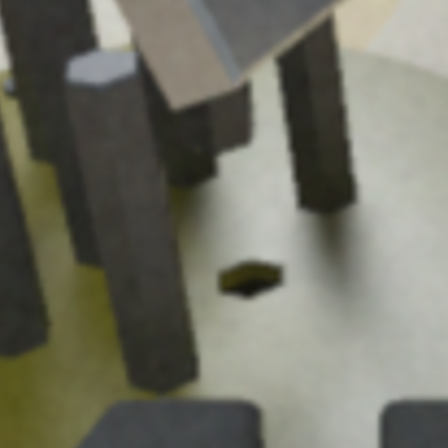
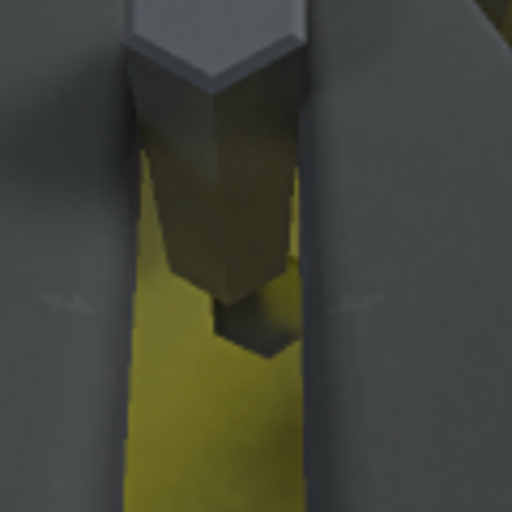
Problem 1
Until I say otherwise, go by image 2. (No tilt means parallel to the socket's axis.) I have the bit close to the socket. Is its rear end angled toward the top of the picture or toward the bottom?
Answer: Bottom

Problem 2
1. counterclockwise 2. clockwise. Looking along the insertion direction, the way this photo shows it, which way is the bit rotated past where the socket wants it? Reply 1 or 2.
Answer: 2

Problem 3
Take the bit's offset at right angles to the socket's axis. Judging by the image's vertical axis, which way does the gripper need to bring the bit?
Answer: Up

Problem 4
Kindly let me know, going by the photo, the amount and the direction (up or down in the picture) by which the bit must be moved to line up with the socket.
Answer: Up, 0.9 mm

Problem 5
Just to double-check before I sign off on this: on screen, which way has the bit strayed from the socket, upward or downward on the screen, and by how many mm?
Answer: Downward, 0.9 mm

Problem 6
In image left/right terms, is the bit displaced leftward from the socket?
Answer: Yes

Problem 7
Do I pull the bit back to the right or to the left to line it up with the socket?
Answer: right
